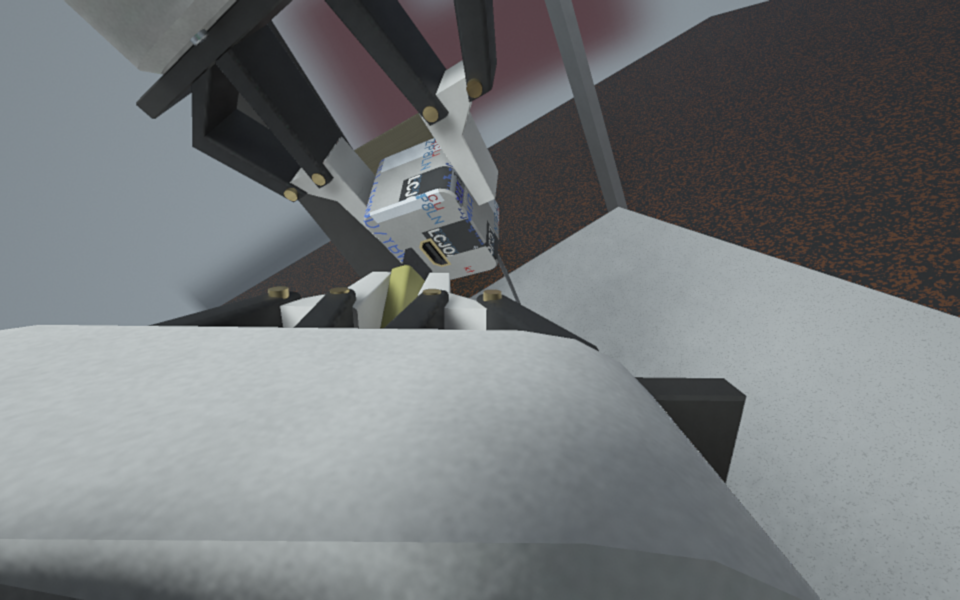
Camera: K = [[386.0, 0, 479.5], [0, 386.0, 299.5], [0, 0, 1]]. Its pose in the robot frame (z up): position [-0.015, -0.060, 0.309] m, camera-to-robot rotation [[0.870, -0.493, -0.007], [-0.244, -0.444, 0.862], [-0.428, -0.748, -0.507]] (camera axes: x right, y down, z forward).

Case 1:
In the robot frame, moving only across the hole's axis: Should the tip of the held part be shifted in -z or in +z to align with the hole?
-z
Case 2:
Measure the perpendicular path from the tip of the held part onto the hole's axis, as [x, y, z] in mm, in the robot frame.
[1.0, 3.0, -9.0]
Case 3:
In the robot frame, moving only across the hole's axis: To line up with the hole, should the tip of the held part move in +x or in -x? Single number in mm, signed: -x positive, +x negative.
-1.0
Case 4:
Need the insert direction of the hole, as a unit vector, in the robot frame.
[0.44, 0.84, 0.32]
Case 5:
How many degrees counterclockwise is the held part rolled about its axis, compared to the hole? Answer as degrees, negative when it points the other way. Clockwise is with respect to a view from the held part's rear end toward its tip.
0
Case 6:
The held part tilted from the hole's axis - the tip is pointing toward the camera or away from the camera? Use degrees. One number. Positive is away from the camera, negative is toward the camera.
0
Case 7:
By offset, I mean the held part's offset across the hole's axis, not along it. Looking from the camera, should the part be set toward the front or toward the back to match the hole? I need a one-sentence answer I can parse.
It should be set toward the back.
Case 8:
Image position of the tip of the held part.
(417, 260)
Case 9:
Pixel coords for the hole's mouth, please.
(433, 254)
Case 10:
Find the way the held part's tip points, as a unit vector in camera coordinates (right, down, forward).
[0.04, -0.83, 0.55]
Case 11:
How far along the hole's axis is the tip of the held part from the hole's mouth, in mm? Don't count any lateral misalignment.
10.5 mm
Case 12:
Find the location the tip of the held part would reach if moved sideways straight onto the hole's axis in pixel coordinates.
(430, 275)
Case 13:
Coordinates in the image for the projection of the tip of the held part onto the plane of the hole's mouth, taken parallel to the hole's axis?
(420, 238)
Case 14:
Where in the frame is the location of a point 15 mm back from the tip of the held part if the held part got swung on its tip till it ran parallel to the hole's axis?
(411, 294)
